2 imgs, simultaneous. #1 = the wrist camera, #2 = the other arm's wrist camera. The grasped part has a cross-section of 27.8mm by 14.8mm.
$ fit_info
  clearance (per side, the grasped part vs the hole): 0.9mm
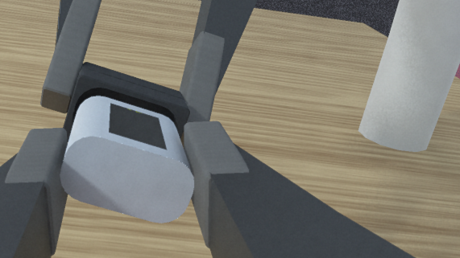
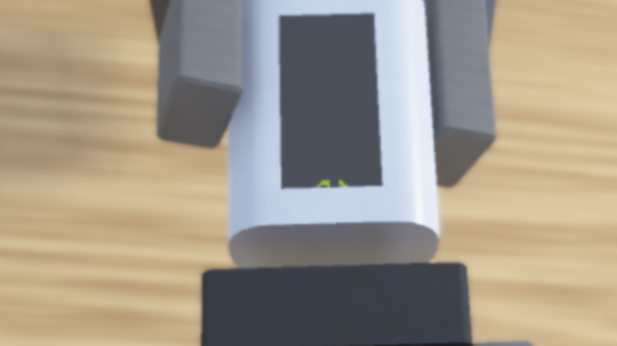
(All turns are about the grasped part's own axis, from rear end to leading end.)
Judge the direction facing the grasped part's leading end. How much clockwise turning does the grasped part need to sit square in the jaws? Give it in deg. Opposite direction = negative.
+20
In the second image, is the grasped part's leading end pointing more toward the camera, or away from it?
Toward
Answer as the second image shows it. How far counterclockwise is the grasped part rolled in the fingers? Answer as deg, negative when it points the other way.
+20
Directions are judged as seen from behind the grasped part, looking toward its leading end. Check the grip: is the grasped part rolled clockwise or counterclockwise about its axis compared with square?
Clockwise
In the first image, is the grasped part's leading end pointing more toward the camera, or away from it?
Away
